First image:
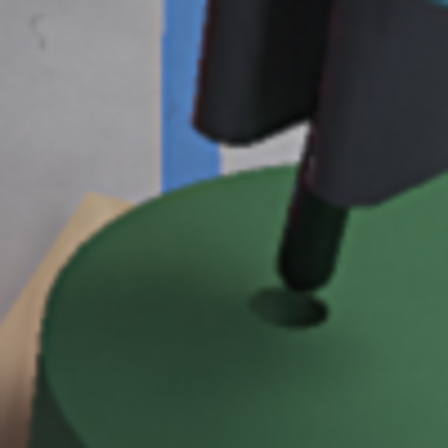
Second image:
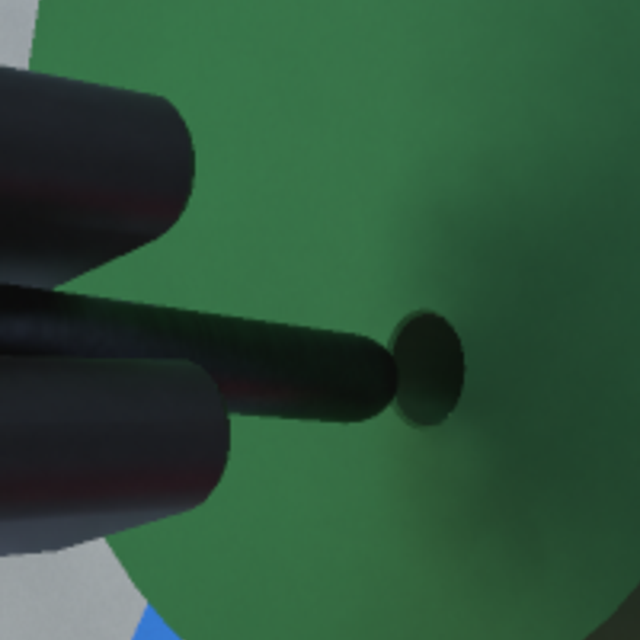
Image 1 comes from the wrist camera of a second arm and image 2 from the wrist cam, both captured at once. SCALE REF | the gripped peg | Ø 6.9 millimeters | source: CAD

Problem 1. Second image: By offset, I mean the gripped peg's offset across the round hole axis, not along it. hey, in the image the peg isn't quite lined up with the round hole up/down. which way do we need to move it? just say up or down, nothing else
up
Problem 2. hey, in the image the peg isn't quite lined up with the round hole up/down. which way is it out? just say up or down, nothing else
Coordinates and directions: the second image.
down
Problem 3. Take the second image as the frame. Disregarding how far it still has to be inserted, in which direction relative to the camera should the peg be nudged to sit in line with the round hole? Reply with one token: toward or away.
toward
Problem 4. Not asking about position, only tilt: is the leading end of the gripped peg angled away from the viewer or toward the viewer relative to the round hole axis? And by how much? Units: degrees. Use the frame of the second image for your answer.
Toward, 1°
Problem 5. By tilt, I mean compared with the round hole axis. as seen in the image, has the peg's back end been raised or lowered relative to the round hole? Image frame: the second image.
it's been raised.
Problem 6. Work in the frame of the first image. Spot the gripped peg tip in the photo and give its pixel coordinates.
[299, 287]
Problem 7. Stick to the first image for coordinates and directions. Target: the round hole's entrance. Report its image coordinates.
[289, 306]
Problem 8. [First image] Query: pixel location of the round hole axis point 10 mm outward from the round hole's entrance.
[300, 231]
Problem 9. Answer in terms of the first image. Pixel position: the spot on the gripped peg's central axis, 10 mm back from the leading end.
[317, 216]
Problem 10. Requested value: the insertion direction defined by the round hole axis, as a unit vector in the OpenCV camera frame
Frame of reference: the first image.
[-0.03, 0.88, 0.47]
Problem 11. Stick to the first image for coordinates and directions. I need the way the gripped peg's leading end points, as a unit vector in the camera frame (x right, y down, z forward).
[-0.09, 0.84, 0.53]
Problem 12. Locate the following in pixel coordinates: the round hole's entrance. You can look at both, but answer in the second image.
[423, 369]
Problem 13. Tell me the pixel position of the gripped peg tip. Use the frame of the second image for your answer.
[388, 382]
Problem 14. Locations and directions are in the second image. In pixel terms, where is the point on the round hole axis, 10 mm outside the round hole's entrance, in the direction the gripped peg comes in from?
[302, 367]
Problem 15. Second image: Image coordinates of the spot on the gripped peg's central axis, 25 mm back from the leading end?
[24, 342]
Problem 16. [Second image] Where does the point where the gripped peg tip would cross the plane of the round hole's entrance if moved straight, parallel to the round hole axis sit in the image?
[405, 382]
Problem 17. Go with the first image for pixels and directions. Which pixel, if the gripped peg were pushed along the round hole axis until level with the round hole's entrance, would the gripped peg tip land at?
[297, 298]
